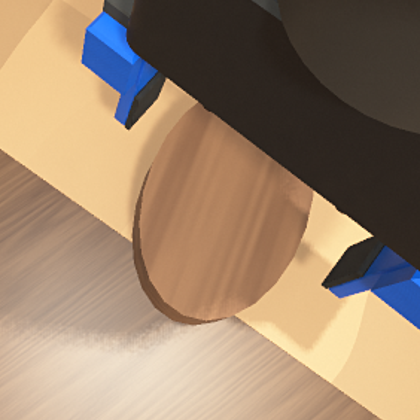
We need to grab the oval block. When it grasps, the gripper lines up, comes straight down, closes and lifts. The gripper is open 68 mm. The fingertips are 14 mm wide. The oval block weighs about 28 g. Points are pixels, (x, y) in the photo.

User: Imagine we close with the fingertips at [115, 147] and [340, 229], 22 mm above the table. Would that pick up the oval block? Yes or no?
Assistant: No
